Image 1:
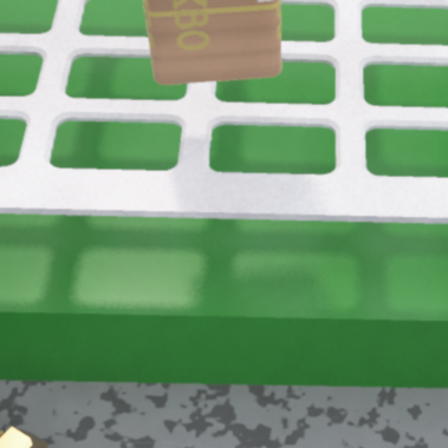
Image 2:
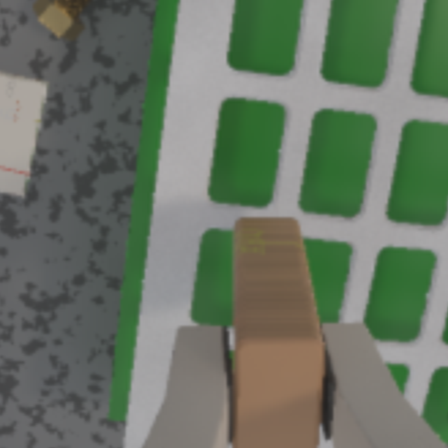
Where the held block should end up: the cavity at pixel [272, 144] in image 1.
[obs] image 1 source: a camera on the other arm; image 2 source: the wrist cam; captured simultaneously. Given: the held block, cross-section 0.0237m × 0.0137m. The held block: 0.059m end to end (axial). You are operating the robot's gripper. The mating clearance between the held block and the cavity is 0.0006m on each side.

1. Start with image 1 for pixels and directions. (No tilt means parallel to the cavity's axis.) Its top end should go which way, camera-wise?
Away from the camera.
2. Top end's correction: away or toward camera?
away
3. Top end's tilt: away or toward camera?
toward
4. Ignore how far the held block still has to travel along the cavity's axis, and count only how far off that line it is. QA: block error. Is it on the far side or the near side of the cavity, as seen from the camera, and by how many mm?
Far side, 6.4 mm
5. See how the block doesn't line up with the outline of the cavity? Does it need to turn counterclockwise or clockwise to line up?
clockwise
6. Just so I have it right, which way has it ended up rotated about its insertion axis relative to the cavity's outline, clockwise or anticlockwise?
Anticlockwise
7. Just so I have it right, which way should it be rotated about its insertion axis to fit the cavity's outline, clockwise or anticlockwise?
Clockwise
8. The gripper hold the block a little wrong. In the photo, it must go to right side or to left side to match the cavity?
Right side
